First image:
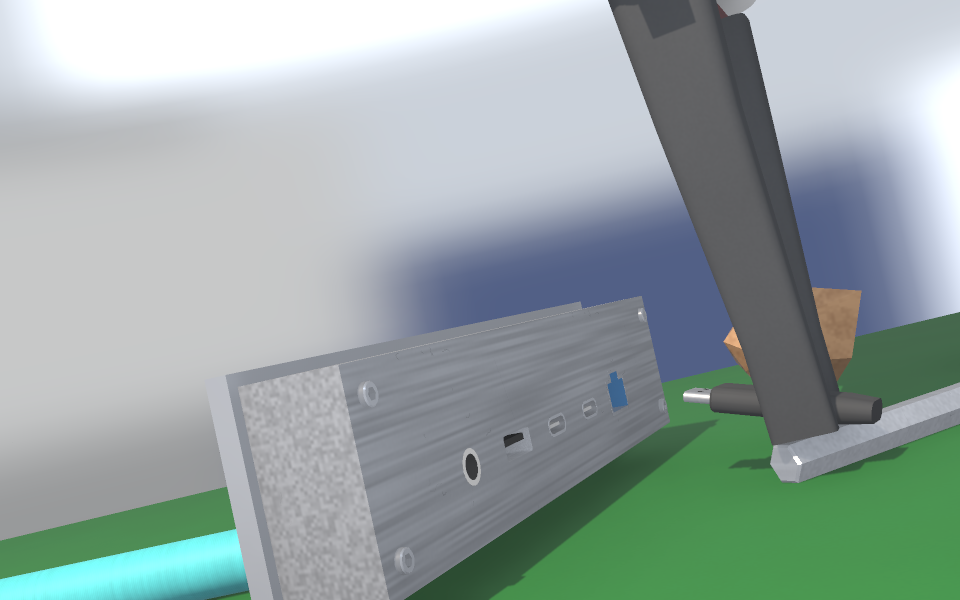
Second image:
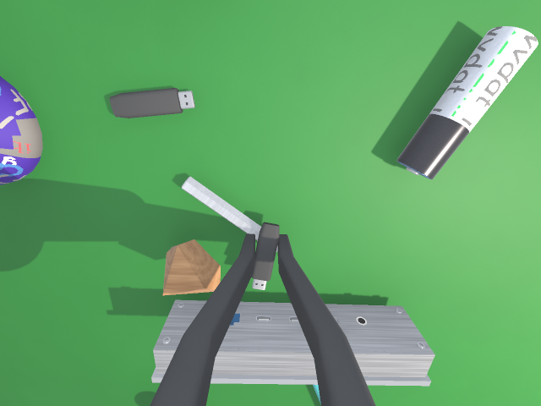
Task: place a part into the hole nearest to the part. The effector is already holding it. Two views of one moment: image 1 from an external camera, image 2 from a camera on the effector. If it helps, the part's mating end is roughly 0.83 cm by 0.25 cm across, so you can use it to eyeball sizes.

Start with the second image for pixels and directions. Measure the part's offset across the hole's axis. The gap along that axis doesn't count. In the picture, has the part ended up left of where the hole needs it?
Yes
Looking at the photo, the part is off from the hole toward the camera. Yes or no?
No
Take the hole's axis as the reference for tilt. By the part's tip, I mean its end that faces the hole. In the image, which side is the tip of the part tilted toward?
Left
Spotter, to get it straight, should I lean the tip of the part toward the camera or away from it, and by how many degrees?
Away from the camera, 14°
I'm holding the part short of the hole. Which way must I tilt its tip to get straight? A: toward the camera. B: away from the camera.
B
